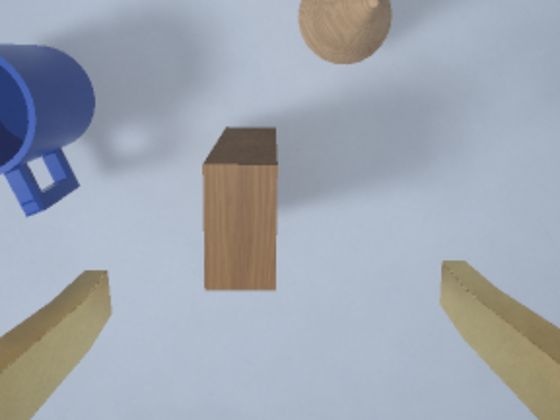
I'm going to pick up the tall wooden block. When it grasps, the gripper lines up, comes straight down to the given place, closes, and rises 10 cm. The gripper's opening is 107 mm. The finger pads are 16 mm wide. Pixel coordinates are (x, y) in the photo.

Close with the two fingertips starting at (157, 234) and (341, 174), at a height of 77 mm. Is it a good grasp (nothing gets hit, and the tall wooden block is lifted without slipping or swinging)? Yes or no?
Yes
